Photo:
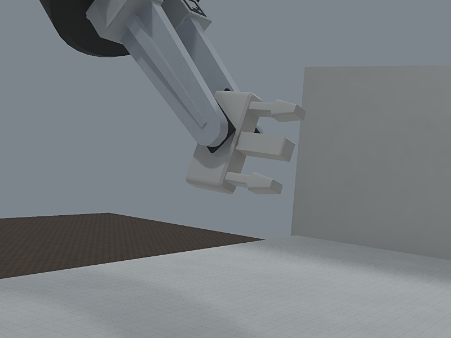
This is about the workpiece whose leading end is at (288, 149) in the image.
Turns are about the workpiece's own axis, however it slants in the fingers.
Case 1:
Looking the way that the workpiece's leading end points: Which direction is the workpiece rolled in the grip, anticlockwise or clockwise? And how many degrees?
15° anticlockwise
